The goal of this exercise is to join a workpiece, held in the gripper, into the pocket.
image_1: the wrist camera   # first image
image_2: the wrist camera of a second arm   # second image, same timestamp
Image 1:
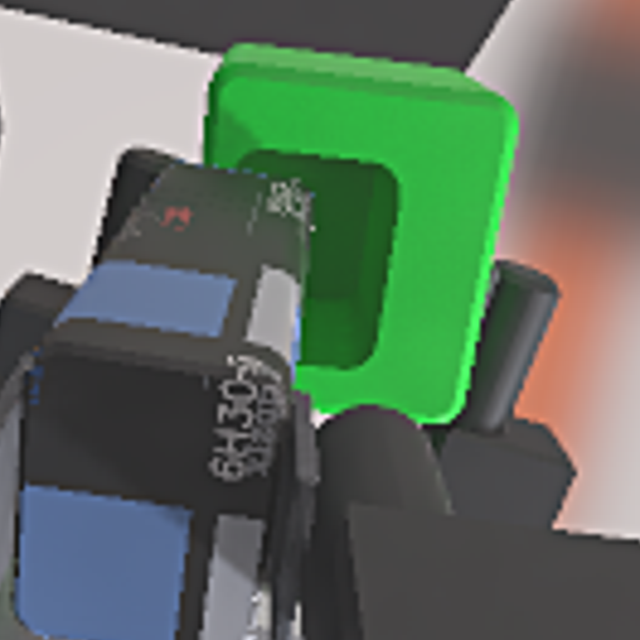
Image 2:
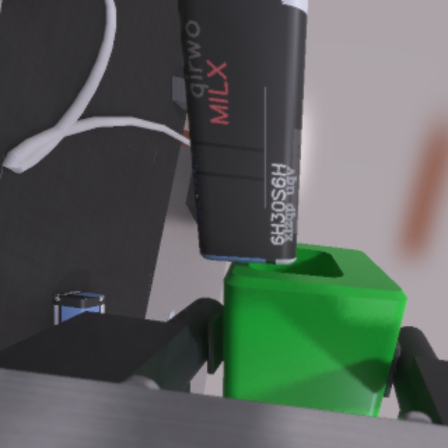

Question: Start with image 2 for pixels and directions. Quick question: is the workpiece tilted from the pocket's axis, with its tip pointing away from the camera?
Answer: Yes
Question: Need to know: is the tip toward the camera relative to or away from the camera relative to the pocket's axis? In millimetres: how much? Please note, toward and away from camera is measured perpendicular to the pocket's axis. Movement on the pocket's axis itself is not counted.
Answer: Toward, 1.7 mm
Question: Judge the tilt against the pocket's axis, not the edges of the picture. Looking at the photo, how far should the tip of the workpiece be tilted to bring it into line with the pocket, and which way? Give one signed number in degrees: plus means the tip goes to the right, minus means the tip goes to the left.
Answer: -3°
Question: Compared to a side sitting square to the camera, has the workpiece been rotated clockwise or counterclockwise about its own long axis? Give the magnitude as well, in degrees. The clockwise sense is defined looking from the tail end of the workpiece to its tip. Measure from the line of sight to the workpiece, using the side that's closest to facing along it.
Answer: Clockwise, 5°
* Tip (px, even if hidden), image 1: (225, 269)
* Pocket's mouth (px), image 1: (305, 263)
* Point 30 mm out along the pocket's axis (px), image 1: (313, 329)
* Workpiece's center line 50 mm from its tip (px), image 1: (175, 420)
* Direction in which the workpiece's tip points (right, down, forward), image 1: [0.06, -0.43, 0.90]
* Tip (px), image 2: (252, 247)
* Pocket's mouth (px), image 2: (294, 258)
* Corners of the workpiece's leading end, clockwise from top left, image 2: (221, 233), (291, 238), (293, 265), (200, 259)
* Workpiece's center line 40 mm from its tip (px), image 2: (250, 34)
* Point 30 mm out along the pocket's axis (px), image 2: (307, 122)
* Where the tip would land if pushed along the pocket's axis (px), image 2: (252, 255)
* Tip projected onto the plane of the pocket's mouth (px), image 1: (226, 265)
